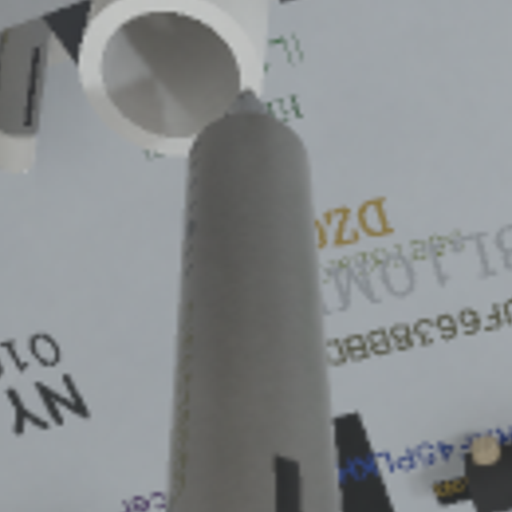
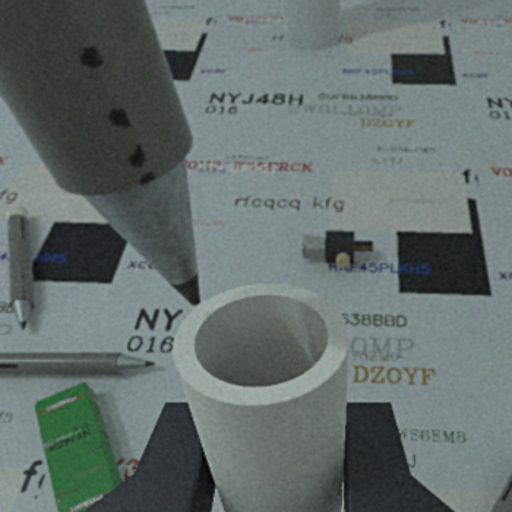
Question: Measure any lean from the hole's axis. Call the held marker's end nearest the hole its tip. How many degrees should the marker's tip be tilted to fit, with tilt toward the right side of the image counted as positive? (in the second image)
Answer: -8°
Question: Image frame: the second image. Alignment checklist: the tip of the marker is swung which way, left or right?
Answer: right
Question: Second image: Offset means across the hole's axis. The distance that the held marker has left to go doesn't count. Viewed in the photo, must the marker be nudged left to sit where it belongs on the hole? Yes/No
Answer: No
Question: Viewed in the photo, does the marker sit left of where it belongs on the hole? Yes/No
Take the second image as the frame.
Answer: Yes
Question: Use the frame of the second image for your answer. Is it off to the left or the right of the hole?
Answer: left
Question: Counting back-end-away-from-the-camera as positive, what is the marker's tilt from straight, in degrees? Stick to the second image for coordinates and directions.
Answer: -4 degrees
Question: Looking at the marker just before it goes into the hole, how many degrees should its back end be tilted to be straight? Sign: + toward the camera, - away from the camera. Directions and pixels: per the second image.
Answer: -4°
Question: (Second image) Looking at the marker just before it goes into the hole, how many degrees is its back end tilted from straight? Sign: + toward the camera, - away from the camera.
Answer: +4°
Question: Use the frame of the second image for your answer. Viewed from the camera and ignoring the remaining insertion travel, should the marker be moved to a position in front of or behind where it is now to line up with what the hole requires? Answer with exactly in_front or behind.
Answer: in_front
